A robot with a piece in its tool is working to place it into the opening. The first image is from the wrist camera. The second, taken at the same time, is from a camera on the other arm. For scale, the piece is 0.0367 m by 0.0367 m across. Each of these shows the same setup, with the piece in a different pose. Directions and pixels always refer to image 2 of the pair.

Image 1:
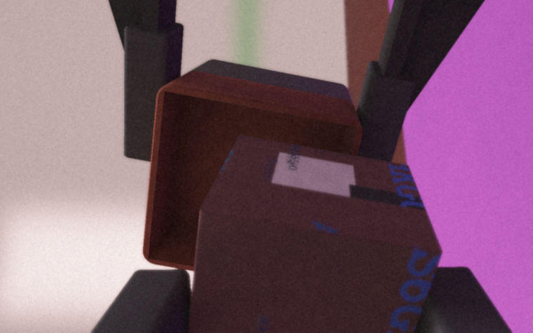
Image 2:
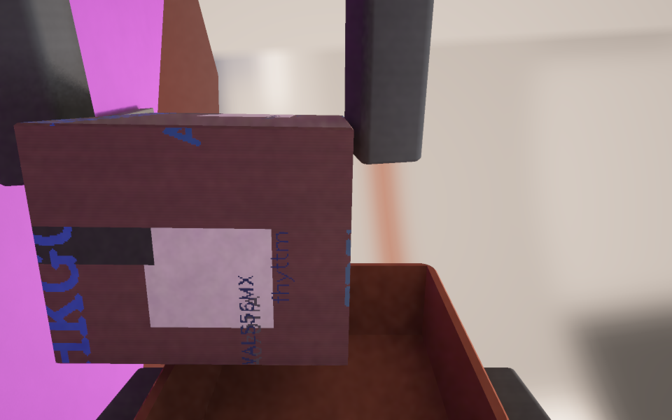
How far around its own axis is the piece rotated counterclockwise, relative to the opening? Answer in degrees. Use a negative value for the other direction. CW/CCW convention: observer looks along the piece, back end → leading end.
1
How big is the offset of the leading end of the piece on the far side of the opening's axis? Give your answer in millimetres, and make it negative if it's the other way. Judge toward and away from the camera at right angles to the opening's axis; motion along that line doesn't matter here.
3.8
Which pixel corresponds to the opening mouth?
(325, 323)
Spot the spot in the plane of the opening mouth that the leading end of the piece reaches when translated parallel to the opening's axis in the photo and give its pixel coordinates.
(236, 318)

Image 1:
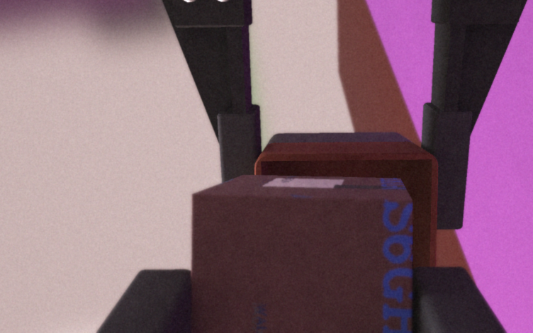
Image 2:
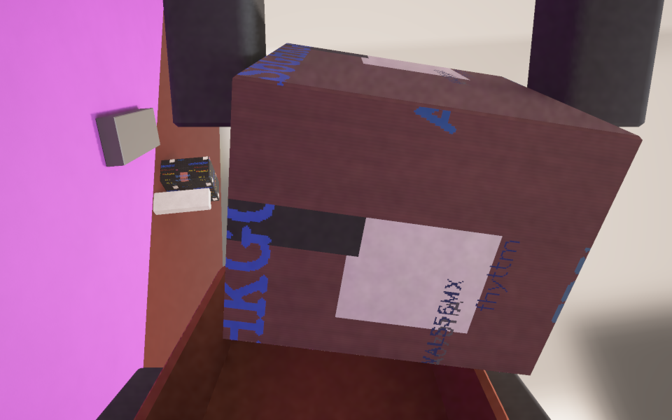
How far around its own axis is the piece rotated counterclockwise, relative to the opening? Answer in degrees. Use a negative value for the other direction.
0
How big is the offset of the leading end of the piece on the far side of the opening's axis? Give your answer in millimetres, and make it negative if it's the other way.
-1.0
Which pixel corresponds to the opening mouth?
(325, 323)
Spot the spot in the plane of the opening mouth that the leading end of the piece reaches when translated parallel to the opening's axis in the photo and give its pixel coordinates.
(368, 328)
